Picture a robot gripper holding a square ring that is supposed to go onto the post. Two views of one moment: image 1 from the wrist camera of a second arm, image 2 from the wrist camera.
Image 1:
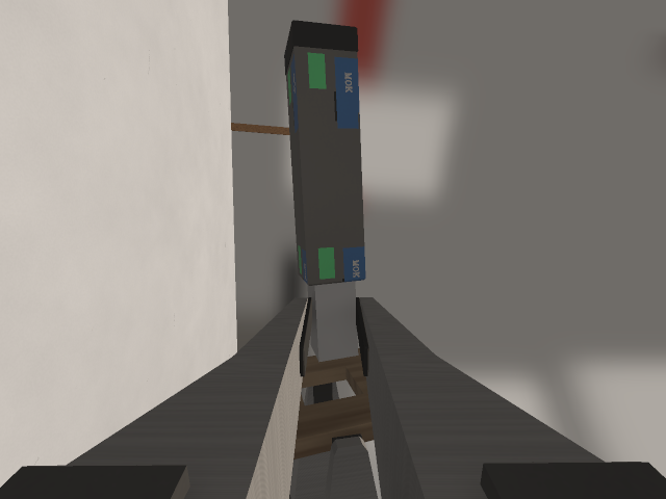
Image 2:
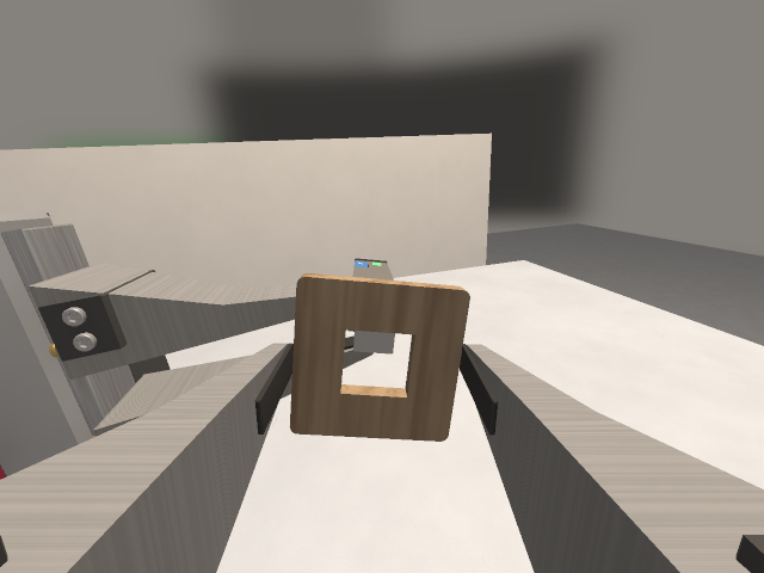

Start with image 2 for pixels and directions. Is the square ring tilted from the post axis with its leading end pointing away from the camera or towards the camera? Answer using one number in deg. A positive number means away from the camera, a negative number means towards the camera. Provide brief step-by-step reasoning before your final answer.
If it were straight, the square ring would be seen about 24° from end-on
It's seen about 24° from end-on
Its rear end leans 24 - 24 = 0°
=> 0
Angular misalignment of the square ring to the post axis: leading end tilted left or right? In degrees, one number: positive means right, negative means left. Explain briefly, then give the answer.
Leading end at (376, 356)
10 mm back along its center line: (378, 371)
If it were straight, that would be at (377, 370)
The difference has a component of 0.1 px right
At about 3.43 px/mm, that's 0.1 / 3.43 = 0.0 mm
Its rear end leans asin(0.0 / 10) = 0° that way
=> 0
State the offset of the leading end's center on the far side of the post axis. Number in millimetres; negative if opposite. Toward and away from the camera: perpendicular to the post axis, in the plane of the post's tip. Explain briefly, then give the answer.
Image 2: leading end at (376, 356), post at (375, 334)
Image 1: leading end at (327, 384), post at (333, 350)
Let g be the gap along the axis, d the offset away from image 2's camera, and s the offset to the right in image 2
s ≈ -0.2 mm
In image 2 it looks 7.2 mm out along the axis: 0.35 g + 0.94 d = 7.2
In image 1 it looks 11.8 mm out along the axis: 0.91 g + 0.03 d - 0.41 s = 11.8
Solving: g = 12.8 mm, d = 2.9 mm
=> 2.9
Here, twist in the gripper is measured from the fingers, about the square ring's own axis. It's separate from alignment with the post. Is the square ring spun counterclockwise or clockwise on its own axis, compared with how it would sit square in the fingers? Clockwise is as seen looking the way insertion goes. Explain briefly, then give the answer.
Across its leading end, its midline runs from (296, 351) to (454, 362)
Square in the fingers, that would run from (296, 357) to (454, 355)
So it's rolled about 5° clockwise
=> Clockwise
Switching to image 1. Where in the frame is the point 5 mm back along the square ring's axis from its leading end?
(328, 396)
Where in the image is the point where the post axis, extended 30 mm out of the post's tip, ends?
(337, 426)
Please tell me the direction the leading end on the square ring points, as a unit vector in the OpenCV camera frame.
[-0.05, -0.99, -0.11]
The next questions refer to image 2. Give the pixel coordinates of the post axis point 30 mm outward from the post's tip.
(378, 373)
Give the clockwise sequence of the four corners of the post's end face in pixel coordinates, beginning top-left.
(356, 313), (397, 316), (392, 354), (353, 351)
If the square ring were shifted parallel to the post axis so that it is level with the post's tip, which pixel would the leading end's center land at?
(375, 341)
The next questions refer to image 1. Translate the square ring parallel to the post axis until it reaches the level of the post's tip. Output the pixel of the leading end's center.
(325, 351)
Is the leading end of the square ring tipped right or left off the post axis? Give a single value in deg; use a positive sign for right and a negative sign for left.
0
